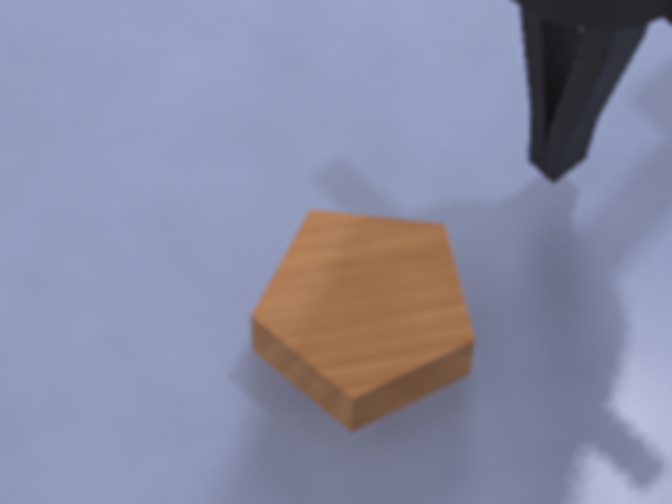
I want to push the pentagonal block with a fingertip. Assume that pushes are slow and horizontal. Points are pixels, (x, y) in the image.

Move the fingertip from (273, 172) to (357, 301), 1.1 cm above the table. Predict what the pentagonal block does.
It slides along with almost no turn.
